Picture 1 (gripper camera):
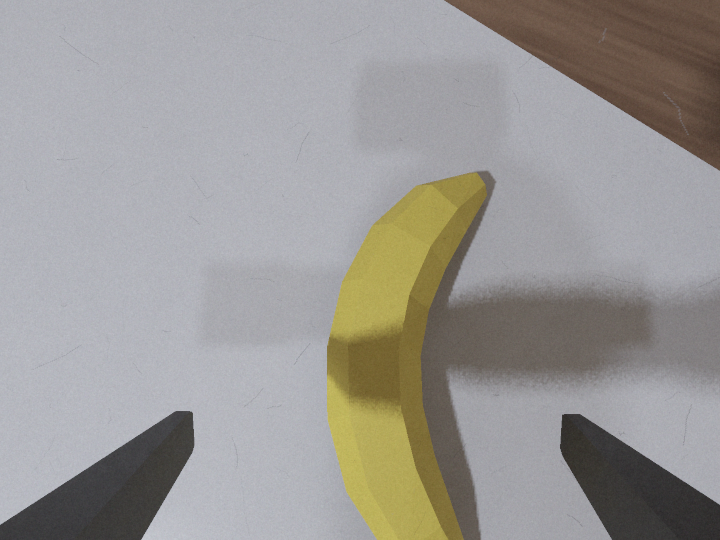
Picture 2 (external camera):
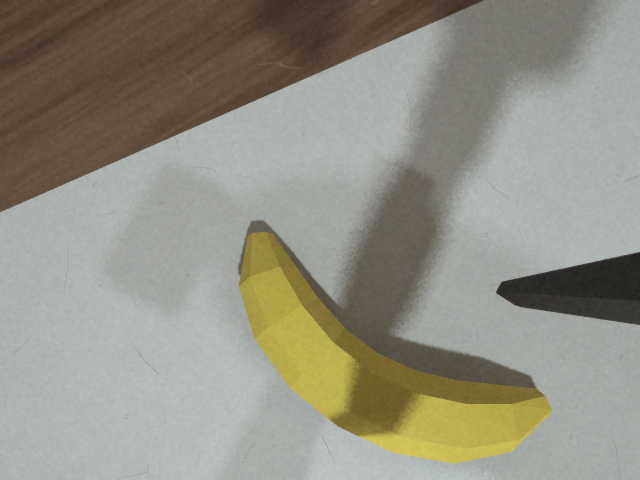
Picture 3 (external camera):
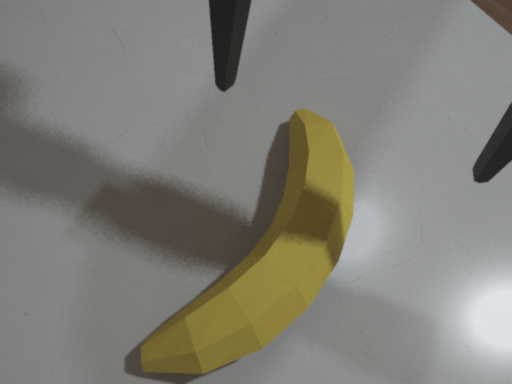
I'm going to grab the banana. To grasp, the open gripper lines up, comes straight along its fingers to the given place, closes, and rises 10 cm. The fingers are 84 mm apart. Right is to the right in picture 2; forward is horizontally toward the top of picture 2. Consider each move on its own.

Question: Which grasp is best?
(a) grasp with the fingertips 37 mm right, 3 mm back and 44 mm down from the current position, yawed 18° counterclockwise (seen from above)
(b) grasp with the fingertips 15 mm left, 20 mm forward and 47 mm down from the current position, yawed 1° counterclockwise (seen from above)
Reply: (b)

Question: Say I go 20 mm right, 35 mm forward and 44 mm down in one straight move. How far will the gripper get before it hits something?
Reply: About 50 mm
